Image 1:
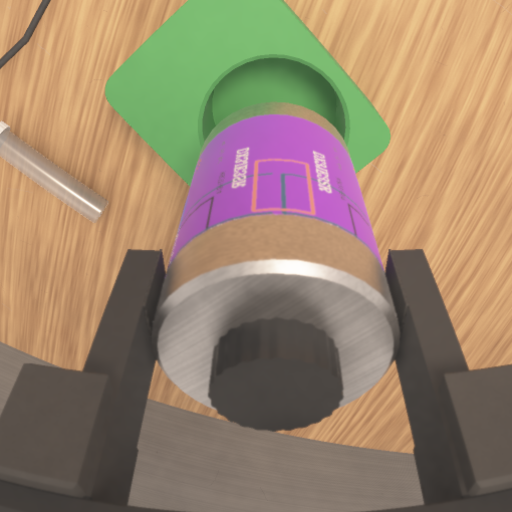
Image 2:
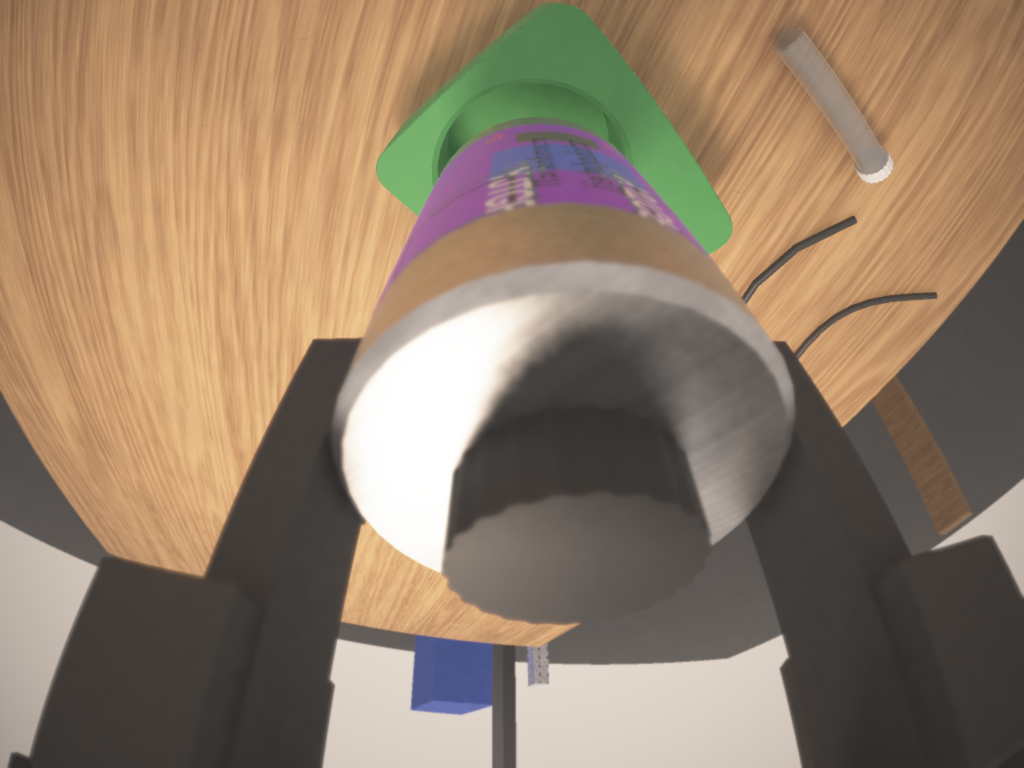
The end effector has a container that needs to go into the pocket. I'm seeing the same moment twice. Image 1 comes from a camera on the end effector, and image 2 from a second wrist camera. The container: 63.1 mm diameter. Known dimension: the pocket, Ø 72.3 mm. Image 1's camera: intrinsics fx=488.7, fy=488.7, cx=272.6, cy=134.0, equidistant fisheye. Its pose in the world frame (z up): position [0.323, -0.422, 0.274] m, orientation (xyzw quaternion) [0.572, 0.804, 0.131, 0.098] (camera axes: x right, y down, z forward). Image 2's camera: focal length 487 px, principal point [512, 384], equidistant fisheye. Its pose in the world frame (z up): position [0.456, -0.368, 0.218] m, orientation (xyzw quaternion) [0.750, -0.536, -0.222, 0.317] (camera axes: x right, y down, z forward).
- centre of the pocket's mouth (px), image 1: [273, 130]
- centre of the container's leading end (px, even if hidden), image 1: [274, 171]
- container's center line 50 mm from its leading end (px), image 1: [275, 246]
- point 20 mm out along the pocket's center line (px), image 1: [273, 143]
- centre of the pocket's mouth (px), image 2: [533, 176]
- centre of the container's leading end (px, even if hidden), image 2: [538, 221]
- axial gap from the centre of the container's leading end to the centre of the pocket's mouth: 45 mm
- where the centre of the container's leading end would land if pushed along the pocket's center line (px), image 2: [531, 168]
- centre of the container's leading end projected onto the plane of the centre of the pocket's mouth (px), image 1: [275, 136]
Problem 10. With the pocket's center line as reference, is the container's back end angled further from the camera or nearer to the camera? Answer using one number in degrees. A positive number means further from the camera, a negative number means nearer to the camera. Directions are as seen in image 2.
-5.9
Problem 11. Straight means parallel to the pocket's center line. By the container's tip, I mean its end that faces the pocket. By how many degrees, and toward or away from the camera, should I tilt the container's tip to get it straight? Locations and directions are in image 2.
5.9 degrees, toward the camera.
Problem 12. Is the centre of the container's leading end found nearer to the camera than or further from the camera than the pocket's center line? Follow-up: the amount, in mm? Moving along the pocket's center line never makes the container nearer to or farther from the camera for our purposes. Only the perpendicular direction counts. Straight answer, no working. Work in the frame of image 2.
nearer, 3 mm
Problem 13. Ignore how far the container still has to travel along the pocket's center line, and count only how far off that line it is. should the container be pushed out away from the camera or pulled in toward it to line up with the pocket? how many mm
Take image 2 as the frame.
pushed out away from the camera, 3 mm
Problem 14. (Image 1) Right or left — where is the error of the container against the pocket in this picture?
Right
